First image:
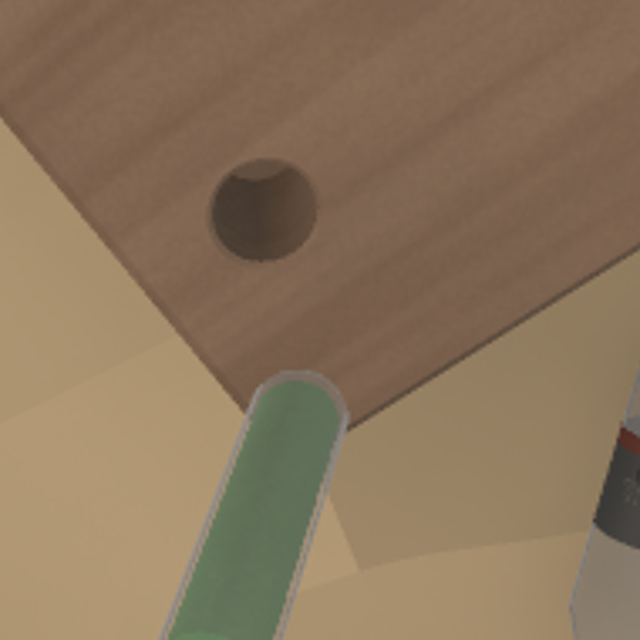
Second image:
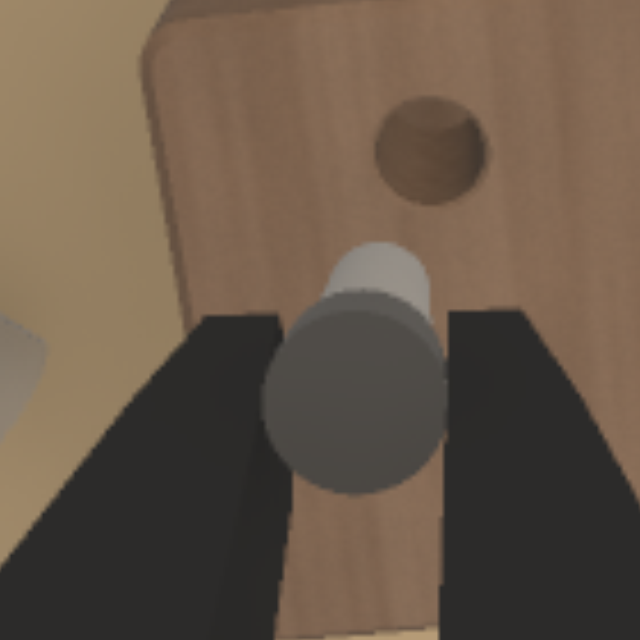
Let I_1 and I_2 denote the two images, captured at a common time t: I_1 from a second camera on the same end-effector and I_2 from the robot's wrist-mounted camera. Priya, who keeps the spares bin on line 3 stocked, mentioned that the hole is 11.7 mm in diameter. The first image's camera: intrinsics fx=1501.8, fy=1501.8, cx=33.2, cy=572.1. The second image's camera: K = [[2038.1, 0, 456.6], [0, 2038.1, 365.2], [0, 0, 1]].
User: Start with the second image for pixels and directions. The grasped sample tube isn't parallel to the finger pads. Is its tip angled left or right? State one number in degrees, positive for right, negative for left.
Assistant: -2
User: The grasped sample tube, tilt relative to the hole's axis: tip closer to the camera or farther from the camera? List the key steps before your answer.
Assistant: If it were straight, the grasped sample tube would be seen about 21° from end-on
It's seen about 6° from end-on
Its tail end leans 21 - 6 = 15° closer to the camera, so its tip points farther from the camera
Final answer: Farther
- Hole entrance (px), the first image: (264, 214)
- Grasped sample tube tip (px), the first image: (301, 407)
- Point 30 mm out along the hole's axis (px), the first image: (277, 327)
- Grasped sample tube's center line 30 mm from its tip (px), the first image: (226, 623)
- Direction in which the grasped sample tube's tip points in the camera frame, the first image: [0.32, -0.63, 0.71]
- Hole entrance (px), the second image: (429, 155)
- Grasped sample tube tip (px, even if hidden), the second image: (379, 291)
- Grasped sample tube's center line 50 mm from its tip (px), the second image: (362, 370)
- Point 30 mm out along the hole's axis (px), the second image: (423, 253)
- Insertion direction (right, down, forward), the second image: [0.01, -0.40, 0.92]
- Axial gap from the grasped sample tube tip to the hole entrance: 40.1 mm
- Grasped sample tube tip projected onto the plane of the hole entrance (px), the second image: (395, 153)
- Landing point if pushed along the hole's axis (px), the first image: (279, 241)
